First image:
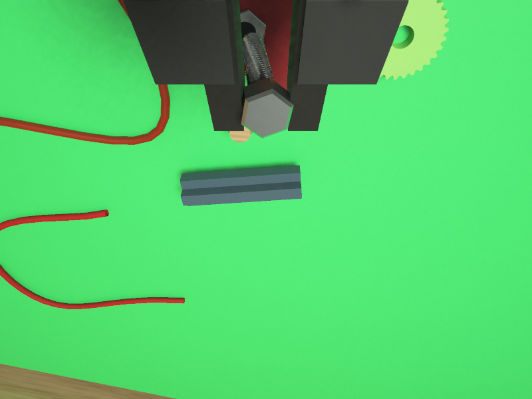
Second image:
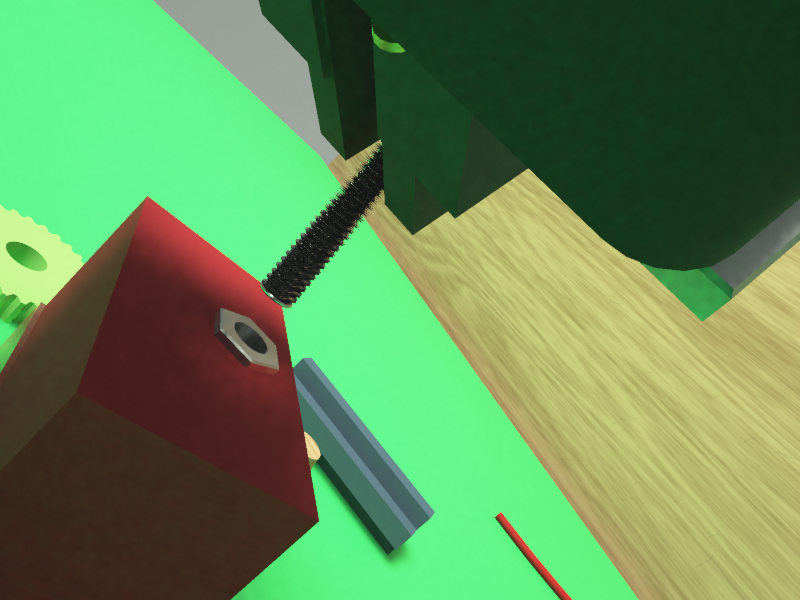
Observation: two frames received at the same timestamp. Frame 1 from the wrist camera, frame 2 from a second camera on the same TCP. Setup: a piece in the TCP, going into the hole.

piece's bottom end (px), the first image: (252, 43)
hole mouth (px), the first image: (245, 33)
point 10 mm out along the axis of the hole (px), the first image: (243, 43)
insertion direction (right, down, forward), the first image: [0.00, -0.67, 0.74]
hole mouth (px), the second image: (251, 337)
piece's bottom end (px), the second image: (275, 296)
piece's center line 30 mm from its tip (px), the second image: (374, 176)
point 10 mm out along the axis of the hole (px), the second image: (286, 303)
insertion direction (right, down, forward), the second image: [-0.72, 0.68, 0.16]
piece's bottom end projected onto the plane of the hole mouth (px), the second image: (244, 326)
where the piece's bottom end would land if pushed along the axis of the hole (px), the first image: (253, 34)
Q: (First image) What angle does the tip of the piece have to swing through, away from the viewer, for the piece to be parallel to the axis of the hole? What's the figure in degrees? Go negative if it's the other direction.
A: -1.2
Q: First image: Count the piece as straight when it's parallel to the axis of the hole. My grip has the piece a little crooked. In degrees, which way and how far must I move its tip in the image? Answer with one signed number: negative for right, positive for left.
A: -5.7°
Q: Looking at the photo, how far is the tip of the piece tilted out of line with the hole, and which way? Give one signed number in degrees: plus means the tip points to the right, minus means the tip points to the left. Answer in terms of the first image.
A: -5.7°
